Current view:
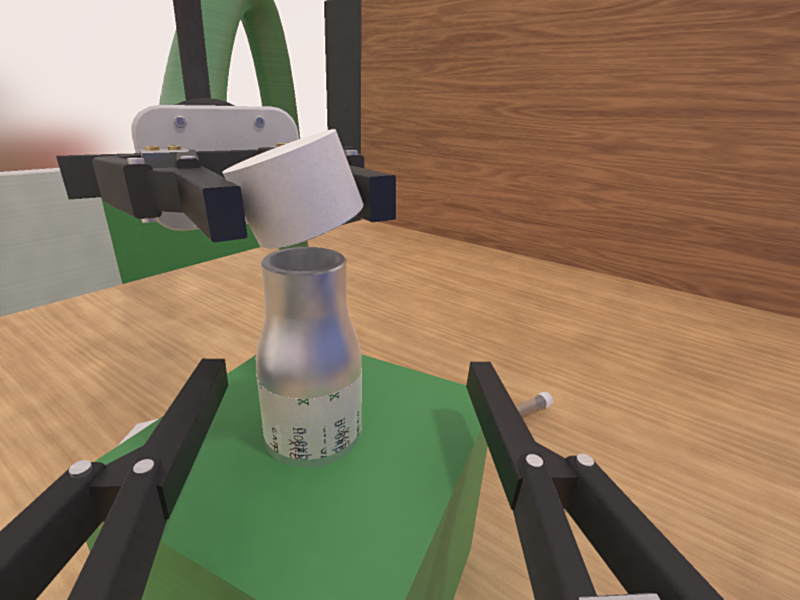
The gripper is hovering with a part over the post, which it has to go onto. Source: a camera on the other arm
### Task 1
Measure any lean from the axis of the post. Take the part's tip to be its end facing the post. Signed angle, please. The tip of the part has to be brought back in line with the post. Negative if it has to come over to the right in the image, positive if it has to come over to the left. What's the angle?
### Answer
21°

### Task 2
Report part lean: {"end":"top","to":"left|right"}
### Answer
{"end":"top","to":"left"}

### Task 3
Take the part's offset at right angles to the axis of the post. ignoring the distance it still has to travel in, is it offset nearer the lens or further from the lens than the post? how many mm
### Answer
nearer the lens, 14.1 mm

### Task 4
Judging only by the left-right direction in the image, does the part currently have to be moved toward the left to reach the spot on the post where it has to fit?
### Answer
Yes
